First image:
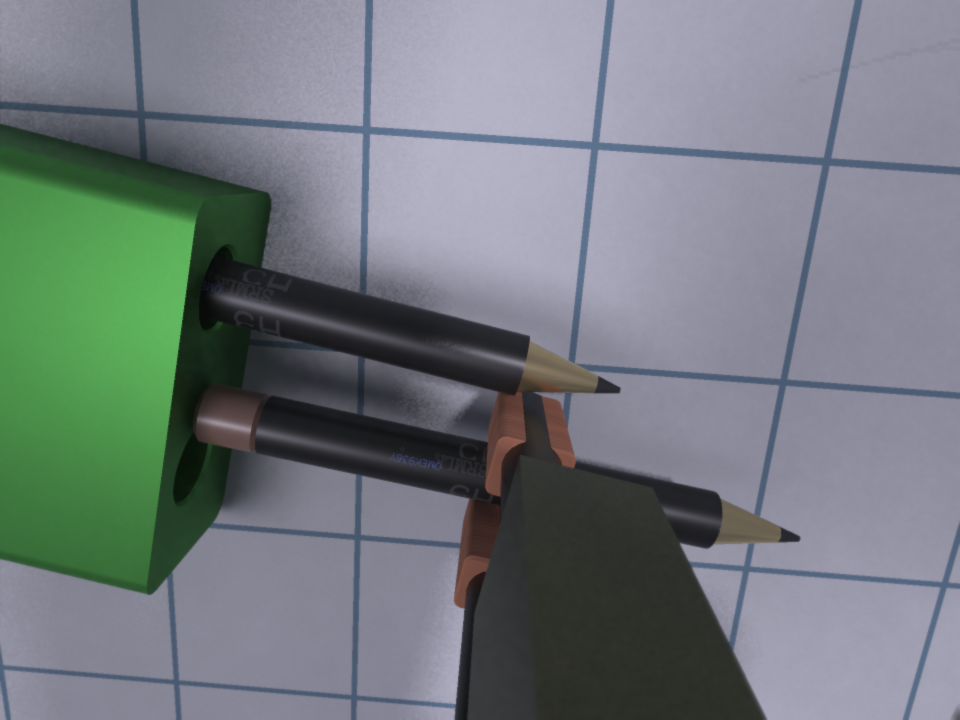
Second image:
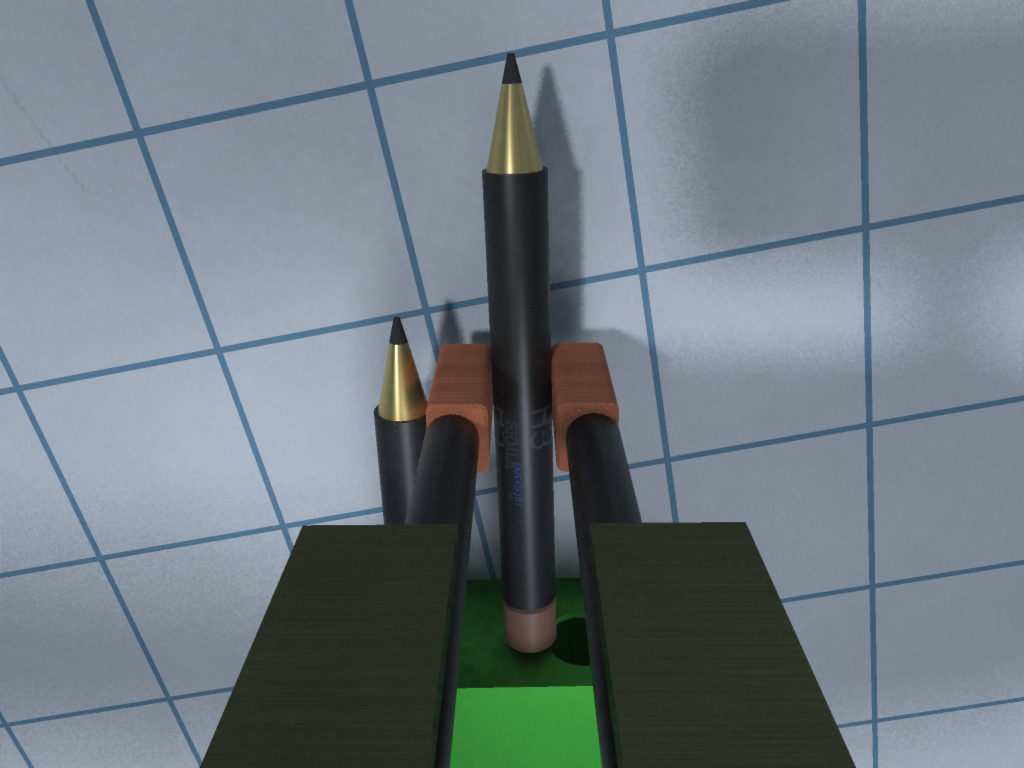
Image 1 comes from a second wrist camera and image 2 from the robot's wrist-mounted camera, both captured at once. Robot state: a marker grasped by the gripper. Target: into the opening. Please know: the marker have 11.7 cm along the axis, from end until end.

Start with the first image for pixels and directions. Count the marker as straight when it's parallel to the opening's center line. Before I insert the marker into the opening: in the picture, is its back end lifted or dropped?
Lifted
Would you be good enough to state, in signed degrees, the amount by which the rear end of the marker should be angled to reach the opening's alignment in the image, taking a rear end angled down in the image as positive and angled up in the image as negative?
+2°
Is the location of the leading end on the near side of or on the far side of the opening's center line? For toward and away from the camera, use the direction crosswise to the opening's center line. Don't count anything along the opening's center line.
near side
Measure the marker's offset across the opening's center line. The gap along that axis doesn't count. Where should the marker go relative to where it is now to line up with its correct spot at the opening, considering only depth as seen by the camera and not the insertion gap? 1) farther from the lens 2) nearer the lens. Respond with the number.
1
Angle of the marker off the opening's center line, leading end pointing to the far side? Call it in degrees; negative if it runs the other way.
-1
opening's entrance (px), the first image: (194,464)
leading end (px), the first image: (203,411)
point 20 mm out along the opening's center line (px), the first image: (295,488)
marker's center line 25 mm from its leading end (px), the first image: (334,439)
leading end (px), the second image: (530,638)
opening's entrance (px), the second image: (582,638)
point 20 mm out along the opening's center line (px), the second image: (584,562)
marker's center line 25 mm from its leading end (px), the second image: (527,540)
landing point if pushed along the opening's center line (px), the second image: (530,639)
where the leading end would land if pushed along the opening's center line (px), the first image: (201,410)
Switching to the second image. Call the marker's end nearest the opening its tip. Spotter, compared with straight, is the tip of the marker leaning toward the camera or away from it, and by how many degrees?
Toward the camera, 2°
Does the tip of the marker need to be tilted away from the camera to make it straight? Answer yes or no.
yes
